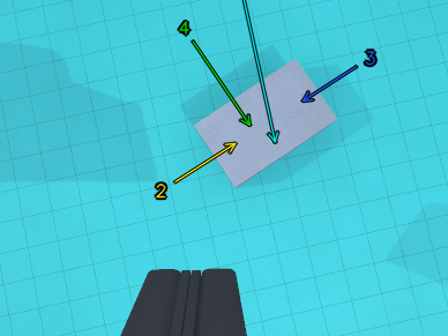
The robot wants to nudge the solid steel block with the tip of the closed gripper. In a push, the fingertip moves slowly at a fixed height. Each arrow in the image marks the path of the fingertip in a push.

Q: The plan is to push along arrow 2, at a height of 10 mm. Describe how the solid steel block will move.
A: It slides along with almost no turn.
